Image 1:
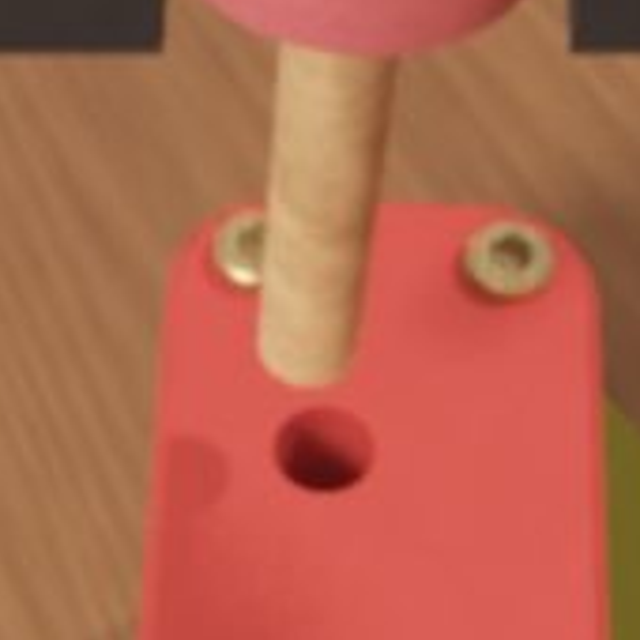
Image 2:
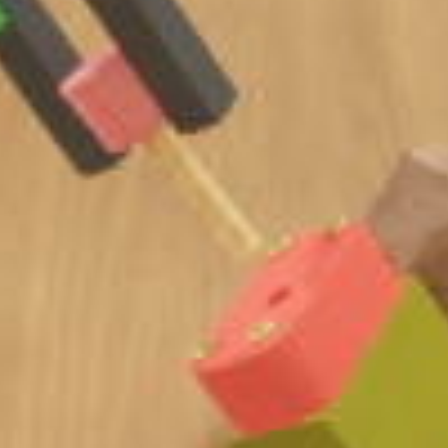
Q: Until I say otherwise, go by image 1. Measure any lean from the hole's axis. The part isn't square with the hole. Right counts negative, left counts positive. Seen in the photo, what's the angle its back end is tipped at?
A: -2.7°

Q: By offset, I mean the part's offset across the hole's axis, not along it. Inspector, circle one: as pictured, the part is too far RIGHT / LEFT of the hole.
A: Left
